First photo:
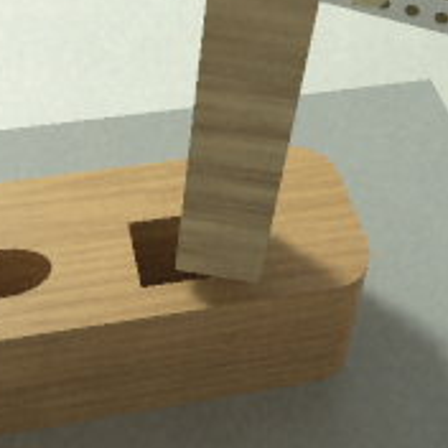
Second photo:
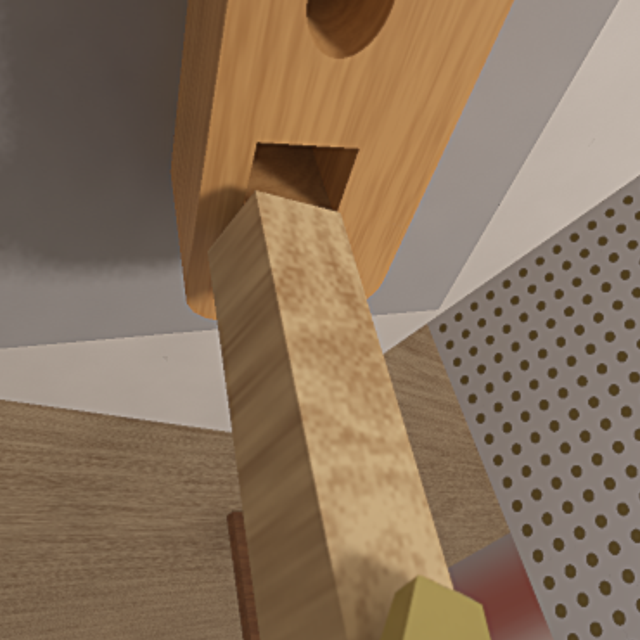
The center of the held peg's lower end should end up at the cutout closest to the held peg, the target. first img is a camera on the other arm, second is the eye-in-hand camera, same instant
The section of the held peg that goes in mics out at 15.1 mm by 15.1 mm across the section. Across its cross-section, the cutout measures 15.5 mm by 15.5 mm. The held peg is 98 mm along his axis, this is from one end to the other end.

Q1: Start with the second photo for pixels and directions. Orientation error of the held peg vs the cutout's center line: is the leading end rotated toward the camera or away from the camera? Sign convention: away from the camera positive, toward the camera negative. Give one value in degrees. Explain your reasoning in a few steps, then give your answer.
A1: If it were straight, the held peg would be seen about 49° from end-on
It's seen about 52° from end-on
Its back end leans 52 - 49 = 3° away from the camera, so its leading end points toward the camera
Answer: -3
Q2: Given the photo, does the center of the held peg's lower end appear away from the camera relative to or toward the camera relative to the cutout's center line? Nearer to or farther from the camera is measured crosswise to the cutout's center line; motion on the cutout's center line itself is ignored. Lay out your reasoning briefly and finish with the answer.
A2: The second photo: leading end at [274, 230], cutout at [299, 183]
The first photo: leading end at [221, 245], cutout at [175, 248]
Let g be the gap along the axis, d the offset away from the second photo's camera, and s the offset to the right in the second photo
s ≈ -5.5 mm
In the second photo it looks 6.1 mm out along the axis: 0.71 g + 0.7 d + 0.03 s = 6.1
In the first photo it looks 8.4 mm across the axis (right is positive): 0.84 d - 0.54 s = 8.4
Solving: g = 2.5 mm, d = 6.5 mm
Answer: Away
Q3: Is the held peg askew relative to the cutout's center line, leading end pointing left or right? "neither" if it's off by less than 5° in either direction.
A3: neither
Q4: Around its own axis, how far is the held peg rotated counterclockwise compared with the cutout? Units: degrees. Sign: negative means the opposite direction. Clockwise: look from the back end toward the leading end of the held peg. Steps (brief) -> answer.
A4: Across its leading end, its midline runs from [230, 220] to [314, 239]
Matched to the cutout, that would run from [225, 230] to [320, 229]
So it's rolled about 19° clockwise
Answer: -19
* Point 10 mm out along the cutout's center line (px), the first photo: [176, 212]
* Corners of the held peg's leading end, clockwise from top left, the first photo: [186, 209], [265, 221], [259, 284], [174, 271]
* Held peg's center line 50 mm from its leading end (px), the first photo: [257, 25]
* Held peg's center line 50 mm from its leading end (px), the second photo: [348, 567]
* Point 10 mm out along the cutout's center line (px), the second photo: [313, 230]
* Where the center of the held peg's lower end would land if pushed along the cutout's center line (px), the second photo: [272, 218]
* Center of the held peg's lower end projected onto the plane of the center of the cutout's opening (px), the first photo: [221, 254]
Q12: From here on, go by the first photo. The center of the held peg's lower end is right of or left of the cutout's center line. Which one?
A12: Right
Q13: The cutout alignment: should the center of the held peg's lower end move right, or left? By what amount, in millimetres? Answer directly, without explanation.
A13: Left, 8.4 mm
